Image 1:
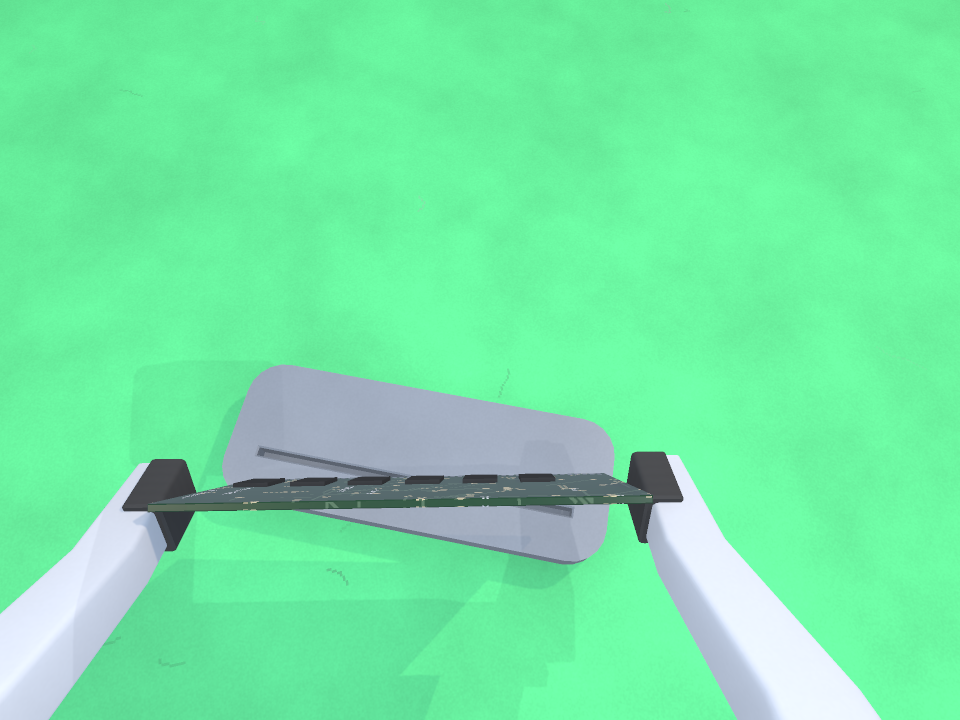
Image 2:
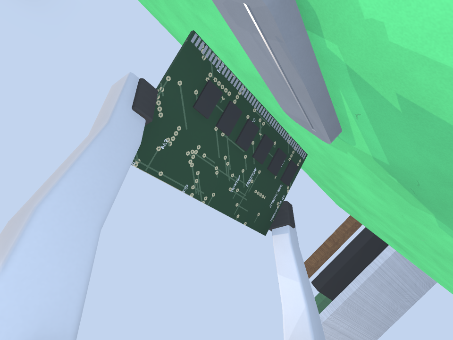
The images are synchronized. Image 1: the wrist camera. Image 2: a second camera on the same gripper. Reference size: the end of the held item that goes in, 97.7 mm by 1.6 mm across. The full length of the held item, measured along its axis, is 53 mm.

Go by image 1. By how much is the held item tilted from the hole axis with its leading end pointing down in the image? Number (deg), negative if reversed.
-18

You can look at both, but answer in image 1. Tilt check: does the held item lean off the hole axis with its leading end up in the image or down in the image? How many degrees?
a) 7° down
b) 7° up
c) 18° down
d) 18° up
d

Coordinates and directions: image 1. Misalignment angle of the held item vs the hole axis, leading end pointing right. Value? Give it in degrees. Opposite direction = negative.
+2

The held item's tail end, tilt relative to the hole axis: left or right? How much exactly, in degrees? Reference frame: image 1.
2° left

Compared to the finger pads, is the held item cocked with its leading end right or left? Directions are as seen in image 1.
Right

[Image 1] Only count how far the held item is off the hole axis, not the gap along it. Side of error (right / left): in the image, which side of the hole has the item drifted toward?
Right

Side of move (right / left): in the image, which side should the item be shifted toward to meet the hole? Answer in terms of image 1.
Left

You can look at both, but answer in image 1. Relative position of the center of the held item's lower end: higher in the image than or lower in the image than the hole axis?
Lower

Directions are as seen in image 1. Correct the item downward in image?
No

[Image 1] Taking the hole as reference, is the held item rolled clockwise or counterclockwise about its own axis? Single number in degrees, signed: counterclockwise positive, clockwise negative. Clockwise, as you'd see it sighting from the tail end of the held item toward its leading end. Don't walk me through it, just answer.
+12
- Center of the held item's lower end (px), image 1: [427, 479]
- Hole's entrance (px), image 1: [412, 481]
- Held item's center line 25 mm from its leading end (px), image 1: [416, 488]
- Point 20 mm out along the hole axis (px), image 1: [405, 465]
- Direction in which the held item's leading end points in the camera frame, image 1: [0.02, 0.10, 0.99]
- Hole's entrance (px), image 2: [289, 85]
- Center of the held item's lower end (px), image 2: [263, 106]
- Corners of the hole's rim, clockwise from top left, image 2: [246, 8], [250, 10], [314, 130], [311, 128]
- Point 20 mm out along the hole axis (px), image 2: [261, 115]
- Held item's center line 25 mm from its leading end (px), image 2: [238, 151]
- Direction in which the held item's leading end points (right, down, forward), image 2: [0.48, -0.87, 0.12]
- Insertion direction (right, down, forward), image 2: [0.67, -0.74, -0.09]
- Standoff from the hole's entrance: 17.3 mm
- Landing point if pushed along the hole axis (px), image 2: [288, 78]
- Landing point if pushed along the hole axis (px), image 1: [431, 491]
